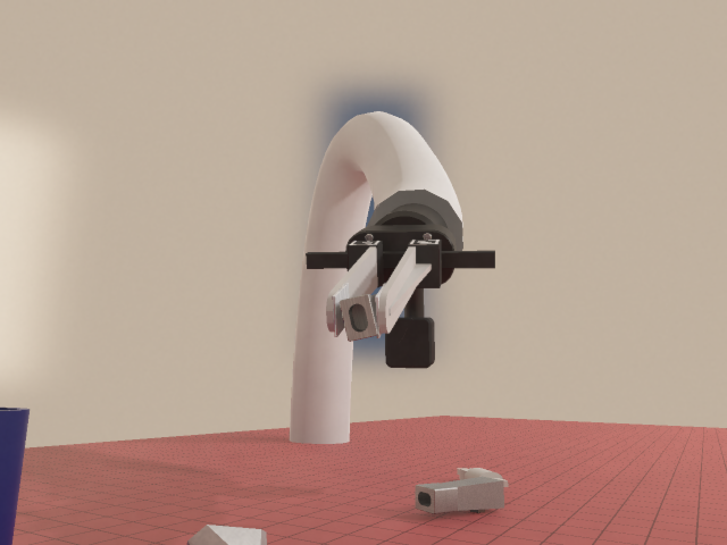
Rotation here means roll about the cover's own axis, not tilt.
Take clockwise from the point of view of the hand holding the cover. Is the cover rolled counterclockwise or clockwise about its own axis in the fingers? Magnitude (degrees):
13° clockwise

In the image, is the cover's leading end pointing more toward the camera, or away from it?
Toward

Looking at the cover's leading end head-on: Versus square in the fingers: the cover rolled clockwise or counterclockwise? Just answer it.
Counterclockwise

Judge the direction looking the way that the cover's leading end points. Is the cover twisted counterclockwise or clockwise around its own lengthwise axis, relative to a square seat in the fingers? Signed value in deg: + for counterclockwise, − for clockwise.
-13
